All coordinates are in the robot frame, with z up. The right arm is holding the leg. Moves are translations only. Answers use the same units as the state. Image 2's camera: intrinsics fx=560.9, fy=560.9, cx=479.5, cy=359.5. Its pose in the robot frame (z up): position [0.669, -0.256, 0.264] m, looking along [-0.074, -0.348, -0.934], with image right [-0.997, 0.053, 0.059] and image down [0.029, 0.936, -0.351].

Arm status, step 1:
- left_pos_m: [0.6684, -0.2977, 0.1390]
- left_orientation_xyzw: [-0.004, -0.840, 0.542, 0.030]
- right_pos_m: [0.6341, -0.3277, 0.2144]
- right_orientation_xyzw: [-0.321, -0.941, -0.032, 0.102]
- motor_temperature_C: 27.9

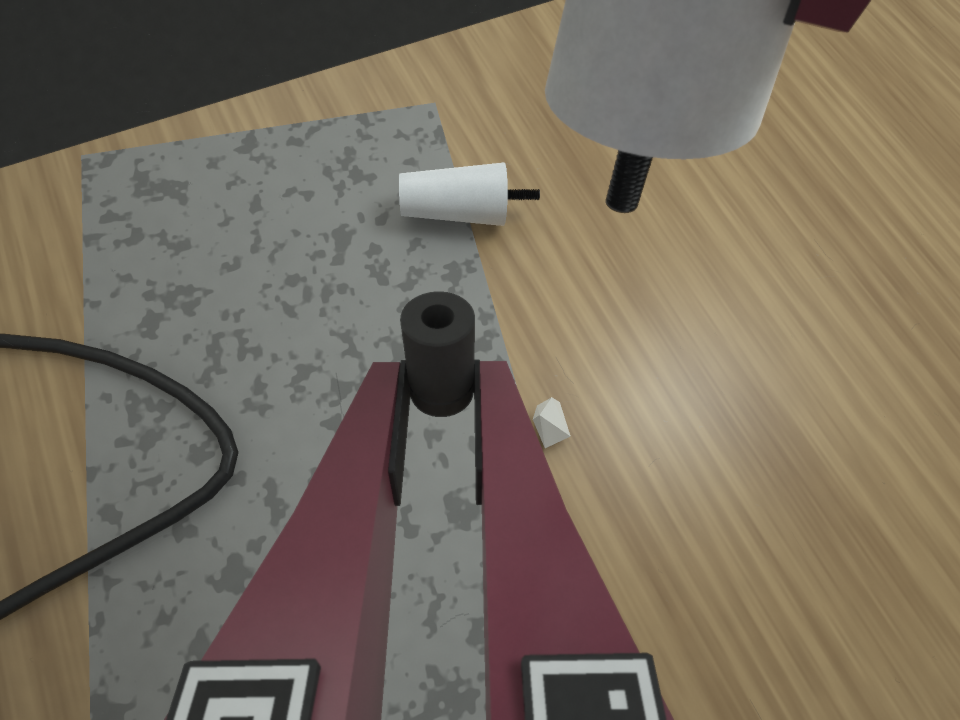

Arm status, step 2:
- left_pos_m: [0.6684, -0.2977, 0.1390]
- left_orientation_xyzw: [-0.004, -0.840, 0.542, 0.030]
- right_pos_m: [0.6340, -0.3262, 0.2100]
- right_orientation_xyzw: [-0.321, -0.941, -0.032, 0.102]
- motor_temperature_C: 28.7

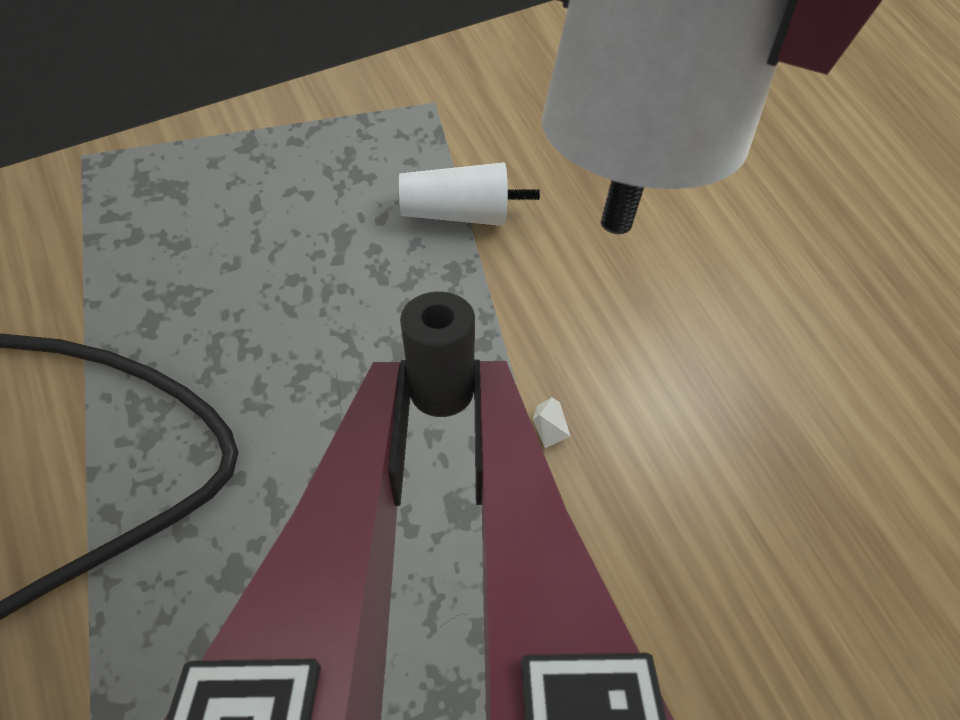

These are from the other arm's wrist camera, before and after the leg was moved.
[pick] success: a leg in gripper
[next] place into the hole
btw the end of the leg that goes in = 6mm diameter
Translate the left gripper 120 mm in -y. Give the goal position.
[0.6684, -0.4177, 0.1390]
